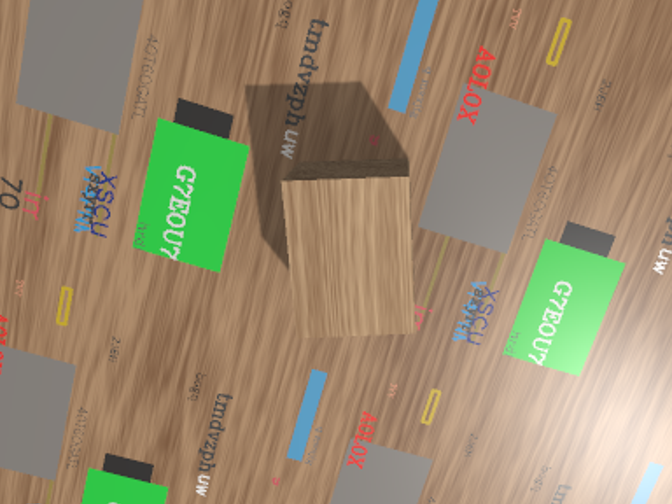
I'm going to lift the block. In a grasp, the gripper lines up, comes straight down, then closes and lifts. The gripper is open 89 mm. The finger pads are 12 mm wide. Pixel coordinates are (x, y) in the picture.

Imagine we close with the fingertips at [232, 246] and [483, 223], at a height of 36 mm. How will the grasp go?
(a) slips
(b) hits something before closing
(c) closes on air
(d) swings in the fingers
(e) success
e
